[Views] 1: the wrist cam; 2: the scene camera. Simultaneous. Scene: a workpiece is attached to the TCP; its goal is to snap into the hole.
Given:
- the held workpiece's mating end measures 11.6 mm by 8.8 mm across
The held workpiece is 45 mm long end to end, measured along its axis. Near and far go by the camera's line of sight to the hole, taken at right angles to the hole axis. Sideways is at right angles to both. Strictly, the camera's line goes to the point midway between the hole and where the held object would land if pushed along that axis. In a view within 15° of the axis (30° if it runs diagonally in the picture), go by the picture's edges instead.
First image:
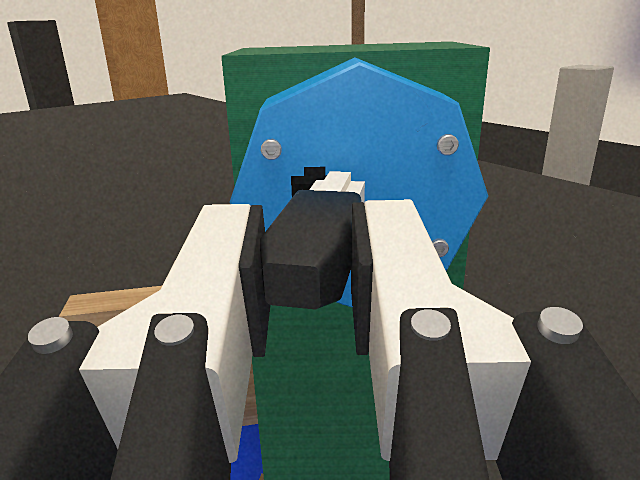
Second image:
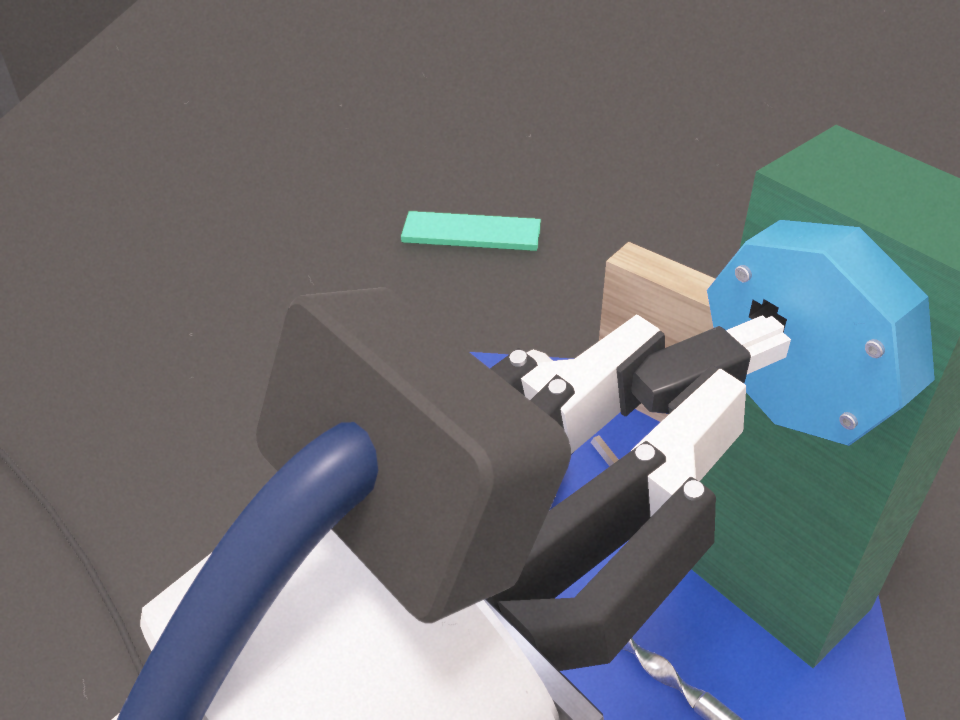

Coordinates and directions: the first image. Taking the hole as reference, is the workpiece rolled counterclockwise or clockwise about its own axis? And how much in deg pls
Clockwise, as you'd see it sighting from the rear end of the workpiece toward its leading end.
0°
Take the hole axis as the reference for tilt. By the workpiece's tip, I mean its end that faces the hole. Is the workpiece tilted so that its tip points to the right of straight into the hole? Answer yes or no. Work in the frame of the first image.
yes
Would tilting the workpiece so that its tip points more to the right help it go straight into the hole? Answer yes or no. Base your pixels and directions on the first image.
no
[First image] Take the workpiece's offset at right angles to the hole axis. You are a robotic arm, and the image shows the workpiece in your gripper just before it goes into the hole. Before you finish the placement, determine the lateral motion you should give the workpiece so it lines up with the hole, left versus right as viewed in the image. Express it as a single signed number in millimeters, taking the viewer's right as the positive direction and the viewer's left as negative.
-6.2 mm
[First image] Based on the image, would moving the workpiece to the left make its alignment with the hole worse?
No
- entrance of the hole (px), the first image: [315, 188]
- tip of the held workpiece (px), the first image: [340, 193]
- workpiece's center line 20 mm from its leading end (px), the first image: [323, 225]
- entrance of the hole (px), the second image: [767, 318]
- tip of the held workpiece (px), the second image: [774, 335]
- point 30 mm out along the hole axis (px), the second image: [699, 366]
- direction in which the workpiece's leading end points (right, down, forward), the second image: [0.88, -0.34, 0.34]
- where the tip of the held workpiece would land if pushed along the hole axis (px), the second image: [785, 328]
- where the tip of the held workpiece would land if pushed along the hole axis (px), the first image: [339, 187]
